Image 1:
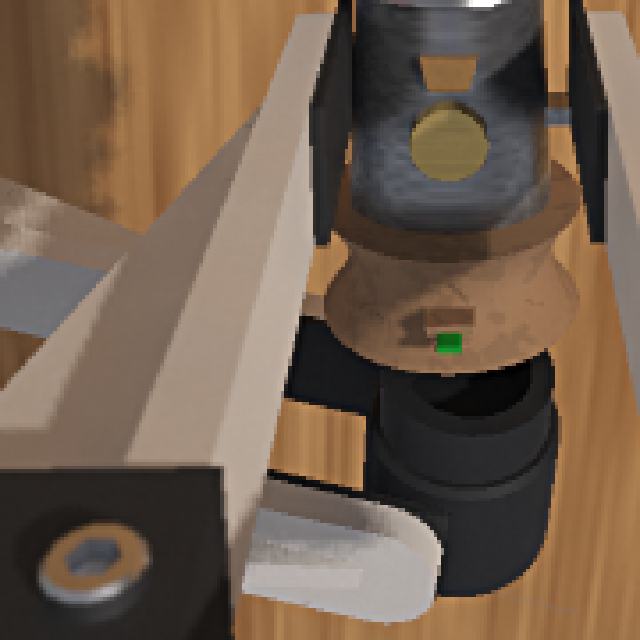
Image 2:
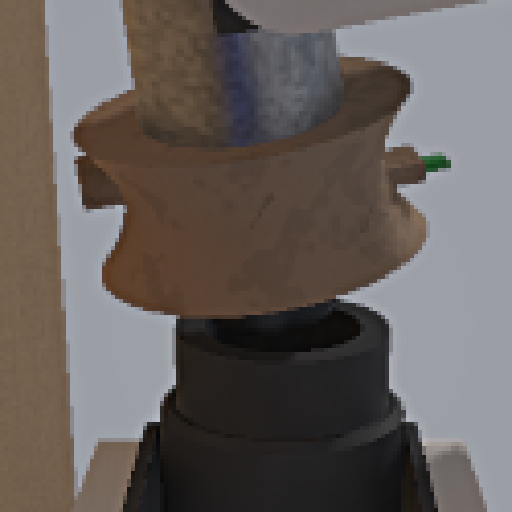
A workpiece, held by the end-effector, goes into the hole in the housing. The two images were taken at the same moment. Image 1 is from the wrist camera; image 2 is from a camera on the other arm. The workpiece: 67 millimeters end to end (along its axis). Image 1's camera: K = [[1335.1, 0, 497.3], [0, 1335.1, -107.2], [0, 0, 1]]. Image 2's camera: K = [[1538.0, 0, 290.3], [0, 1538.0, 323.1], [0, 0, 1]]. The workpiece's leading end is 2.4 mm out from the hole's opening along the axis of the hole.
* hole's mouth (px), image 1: (469, 368)
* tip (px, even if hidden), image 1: (452, 343)
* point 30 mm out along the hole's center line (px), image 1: (491, 150)
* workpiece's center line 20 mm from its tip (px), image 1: (450, 183)
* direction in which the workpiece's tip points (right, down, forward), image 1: [0.00, 0.97, 0.26]
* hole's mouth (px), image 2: (282, 326)
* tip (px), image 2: (274, 308)
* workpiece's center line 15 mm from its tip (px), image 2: (248, 149)
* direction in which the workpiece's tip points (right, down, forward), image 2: [0.14, 0.90, 0.42]
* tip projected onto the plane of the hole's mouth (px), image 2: (274, 334)
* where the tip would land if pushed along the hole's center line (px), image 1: (450, 359)
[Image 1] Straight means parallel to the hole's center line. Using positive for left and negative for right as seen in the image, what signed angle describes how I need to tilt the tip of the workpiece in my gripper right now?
5°
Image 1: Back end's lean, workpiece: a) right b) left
b
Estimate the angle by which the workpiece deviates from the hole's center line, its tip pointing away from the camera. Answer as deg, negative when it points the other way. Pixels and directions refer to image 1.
-9
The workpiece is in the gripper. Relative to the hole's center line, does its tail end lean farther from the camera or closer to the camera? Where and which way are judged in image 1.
farther
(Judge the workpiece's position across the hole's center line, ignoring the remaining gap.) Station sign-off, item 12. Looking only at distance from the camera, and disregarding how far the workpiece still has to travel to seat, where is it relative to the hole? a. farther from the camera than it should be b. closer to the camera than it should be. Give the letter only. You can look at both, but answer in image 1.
a
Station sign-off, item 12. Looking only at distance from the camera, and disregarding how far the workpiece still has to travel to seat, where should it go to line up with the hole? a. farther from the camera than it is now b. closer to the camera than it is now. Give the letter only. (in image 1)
b
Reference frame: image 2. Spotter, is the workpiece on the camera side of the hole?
Yes
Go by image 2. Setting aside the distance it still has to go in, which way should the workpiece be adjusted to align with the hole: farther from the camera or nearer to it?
Farther
